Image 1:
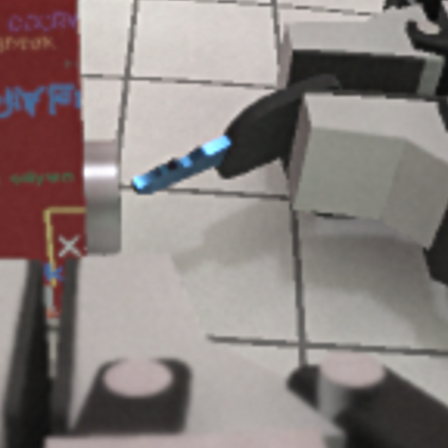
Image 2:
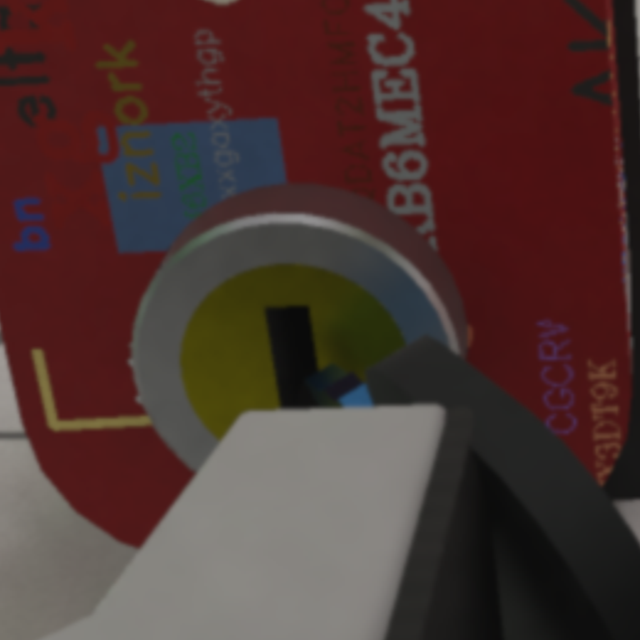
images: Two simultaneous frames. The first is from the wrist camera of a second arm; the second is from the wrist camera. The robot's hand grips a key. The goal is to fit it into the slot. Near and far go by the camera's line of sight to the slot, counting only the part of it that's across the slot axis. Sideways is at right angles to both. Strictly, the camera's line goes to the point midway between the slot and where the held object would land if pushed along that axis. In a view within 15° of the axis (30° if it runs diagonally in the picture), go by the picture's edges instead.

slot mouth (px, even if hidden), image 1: [118, 196]
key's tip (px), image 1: [134, 186]
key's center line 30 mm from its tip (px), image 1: [274, 128]
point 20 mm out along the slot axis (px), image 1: [235, 193]
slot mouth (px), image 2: [296, 371]
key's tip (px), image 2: [327, 387]
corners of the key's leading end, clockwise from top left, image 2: [304, 379], [332, 362], [349, 393], [321, 411]
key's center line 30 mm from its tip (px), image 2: [556, 598]
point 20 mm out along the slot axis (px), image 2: [241, 532]
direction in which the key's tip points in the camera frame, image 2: [-0.51, -0.38, 0.77]
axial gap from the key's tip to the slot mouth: 2.9 mm
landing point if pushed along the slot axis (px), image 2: [333, 366]
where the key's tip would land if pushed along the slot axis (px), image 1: [118, 187]
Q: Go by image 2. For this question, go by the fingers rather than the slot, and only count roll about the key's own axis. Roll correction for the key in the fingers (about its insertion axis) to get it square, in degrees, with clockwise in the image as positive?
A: 19°
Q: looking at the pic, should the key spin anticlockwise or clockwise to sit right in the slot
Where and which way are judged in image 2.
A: clockwise
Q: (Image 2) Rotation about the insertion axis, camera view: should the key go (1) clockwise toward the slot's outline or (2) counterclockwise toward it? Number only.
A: 1
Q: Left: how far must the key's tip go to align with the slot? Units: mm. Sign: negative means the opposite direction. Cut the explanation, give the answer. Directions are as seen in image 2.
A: 1.9
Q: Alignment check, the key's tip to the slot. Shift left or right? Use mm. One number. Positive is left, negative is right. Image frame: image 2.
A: 1.9
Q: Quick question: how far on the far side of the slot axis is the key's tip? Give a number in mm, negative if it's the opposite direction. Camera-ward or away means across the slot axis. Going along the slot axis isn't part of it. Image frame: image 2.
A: -1.0
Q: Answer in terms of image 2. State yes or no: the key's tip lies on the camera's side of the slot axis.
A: yes
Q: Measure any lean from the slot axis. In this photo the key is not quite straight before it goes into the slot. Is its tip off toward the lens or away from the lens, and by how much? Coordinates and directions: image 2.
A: Away from the lens, 13°
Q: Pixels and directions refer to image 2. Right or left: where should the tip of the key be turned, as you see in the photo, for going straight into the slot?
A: right
